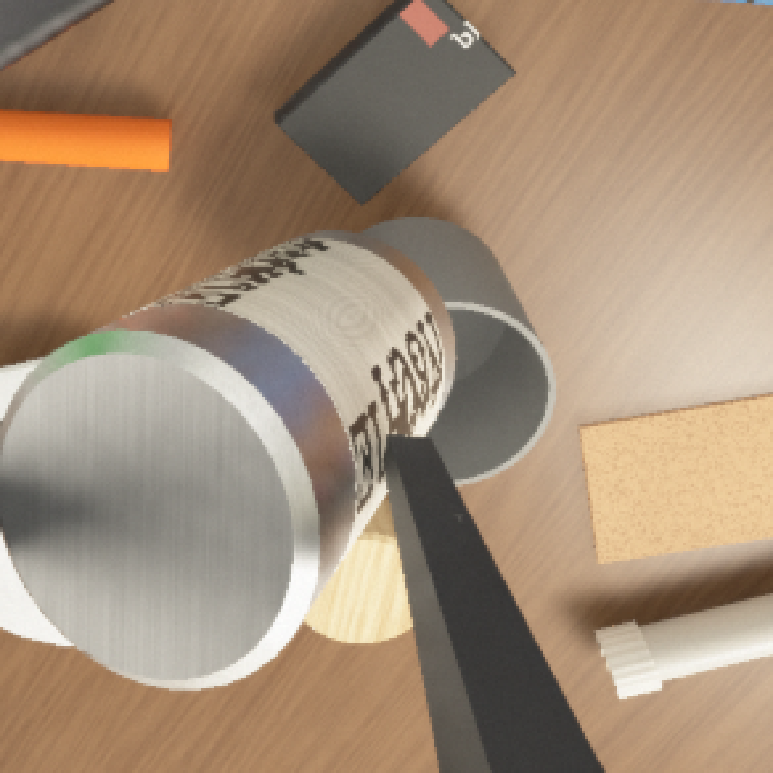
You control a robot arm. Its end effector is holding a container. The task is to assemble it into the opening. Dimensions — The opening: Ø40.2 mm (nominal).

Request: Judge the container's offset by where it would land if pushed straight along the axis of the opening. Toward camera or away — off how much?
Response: 30.3 mm toward the camera.
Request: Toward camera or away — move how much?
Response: 30.3 mm away from the camera.
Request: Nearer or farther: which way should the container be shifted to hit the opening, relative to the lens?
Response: Farther
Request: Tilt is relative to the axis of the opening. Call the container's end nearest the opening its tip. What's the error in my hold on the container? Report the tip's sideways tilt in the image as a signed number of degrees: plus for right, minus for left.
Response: 16.6°
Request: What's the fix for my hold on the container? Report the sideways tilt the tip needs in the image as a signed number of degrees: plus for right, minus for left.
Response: -16.6°
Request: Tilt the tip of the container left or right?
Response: Left
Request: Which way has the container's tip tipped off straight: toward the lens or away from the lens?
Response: Away from the lens, by 22.7°.
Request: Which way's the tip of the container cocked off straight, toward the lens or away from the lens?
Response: Away
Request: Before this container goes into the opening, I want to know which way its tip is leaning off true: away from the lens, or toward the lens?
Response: Away from the lens
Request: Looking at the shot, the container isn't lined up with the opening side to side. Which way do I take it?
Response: Right
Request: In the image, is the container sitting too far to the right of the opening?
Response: No
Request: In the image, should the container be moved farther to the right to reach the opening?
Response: Yes
